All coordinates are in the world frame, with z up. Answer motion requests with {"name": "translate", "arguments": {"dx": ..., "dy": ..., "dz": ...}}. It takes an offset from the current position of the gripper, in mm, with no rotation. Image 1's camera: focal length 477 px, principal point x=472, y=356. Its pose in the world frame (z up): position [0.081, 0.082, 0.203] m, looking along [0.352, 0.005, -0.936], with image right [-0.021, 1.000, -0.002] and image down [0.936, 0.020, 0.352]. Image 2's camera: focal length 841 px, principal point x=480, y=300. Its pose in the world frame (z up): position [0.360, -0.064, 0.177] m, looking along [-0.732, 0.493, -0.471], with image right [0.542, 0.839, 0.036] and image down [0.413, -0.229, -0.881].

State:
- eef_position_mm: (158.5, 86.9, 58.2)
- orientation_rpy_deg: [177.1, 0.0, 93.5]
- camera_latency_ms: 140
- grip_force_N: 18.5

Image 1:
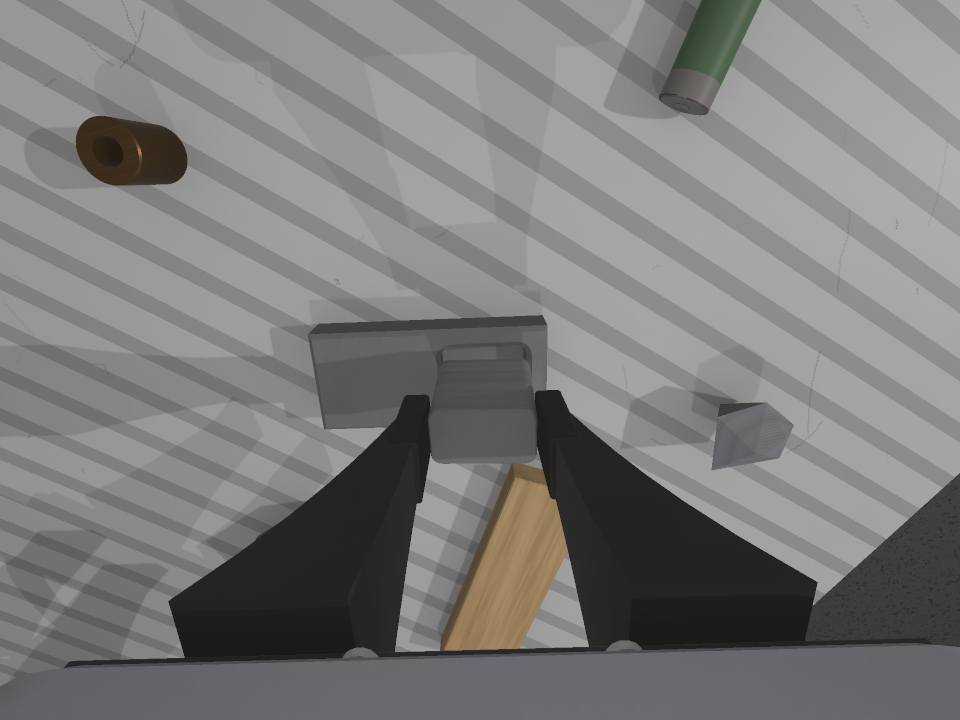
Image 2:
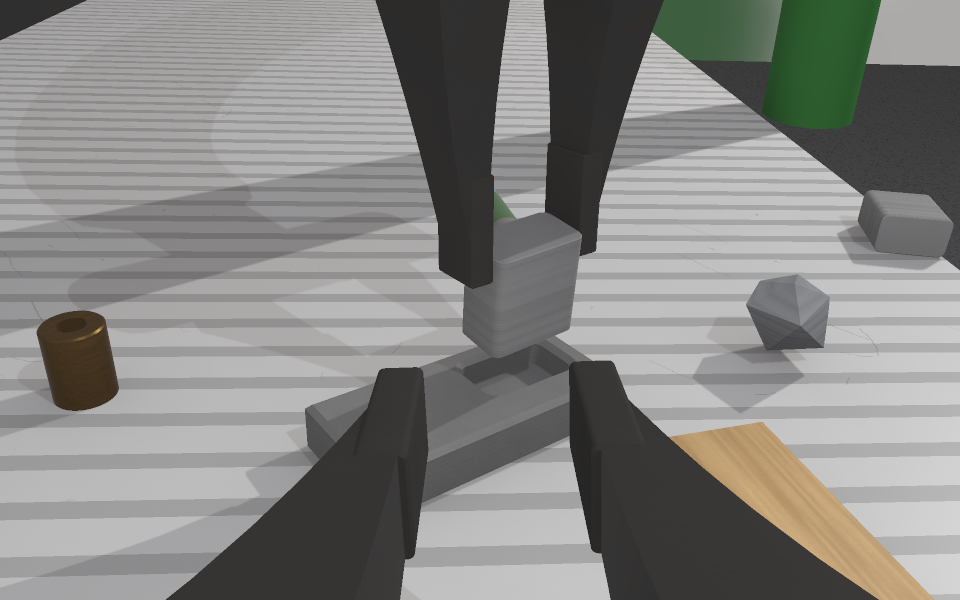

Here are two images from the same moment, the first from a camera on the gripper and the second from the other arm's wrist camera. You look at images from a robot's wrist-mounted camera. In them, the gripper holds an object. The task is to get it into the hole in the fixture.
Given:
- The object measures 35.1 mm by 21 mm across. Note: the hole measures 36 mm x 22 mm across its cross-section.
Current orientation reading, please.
[177.1, 0.0, 93.5]
